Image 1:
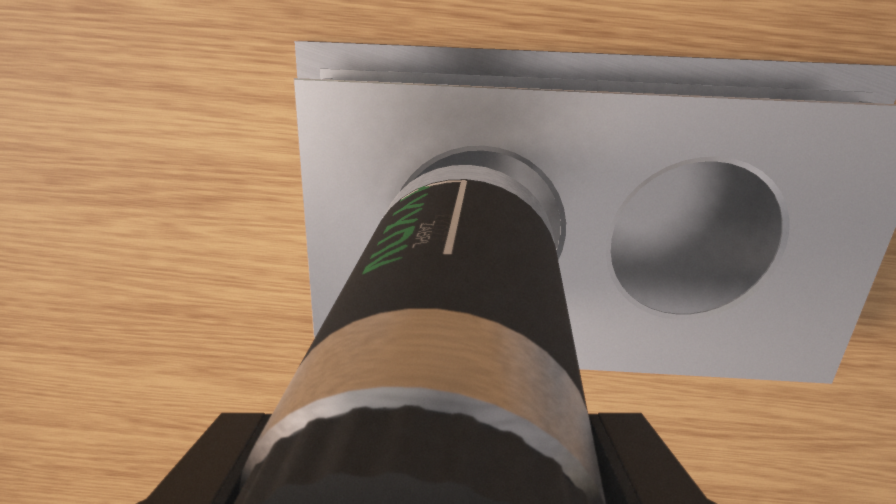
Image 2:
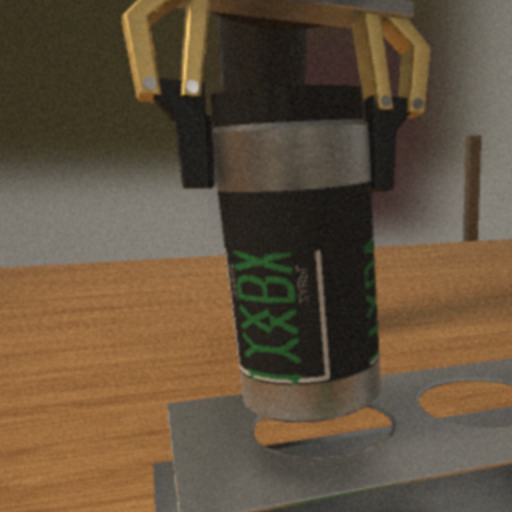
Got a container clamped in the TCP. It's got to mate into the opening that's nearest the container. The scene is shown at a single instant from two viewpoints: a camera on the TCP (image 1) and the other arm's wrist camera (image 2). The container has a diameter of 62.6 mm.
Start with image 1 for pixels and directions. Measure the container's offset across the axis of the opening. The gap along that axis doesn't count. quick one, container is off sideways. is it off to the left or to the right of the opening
to the left
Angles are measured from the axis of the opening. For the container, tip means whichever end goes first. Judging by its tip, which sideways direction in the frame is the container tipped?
Right
